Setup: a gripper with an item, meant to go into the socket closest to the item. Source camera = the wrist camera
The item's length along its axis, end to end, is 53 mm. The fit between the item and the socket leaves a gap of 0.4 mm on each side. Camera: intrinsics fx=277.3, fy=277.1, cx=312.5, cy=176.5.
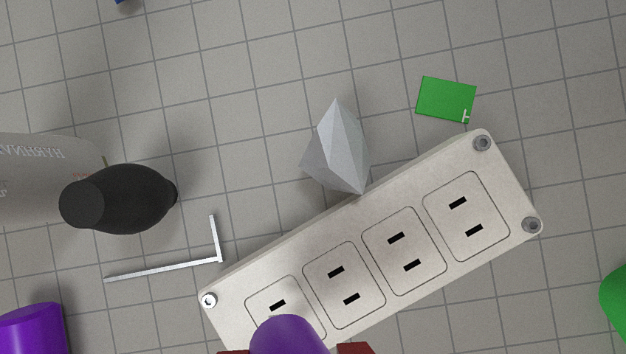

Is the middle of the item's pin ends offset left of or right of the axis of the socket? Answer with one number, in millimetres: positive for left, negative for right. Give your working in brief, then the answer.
Tip at (276, 334), socket at (285, 318)
Gap along the axis ≈ 11.8 mm
Pushed straight in, it lands at (282, 318)
Its miss has a component of 3.0 px left
Scale that way ≈ 2.41 px/mm
Offset = 3.0 / 2.41 = 1.2 mm
Answer: 1.2

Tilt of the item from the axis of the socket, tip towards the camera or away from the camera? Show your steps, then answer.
Tip at (276, 334)
10 mm back along its center line: (280, 345)
If it were straight, that would be at (271, 351)
The difference has a component of 7.6 px towards the camera
At about 2.9 px/mm, that's 7.6 / 2.9 = 2.6 mm
Its back end leans asin(2.6 / 10) = 15° that way, so its tip points away from the camera
Answer: Away

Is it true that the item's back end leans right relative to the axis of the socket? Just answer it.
Yes

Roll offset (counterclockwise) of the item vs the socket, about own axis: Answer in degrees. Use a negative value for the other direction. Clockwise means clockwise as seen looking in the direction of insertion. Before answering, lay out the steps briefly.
Across its tip, its midline runs from (268, 335) to (285, 333)
Matched to the socket, that would run from (269, 340) to (284, 329)
So it's rolled about 29° clockwise
Answer: -29

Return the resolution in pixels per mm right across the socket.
2.4

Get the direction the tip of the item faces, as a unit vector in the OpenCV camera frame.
[-0.24, 0.17, 0.96]

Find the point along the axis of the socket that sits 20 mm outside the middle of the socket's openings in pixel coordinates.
(276, 348)
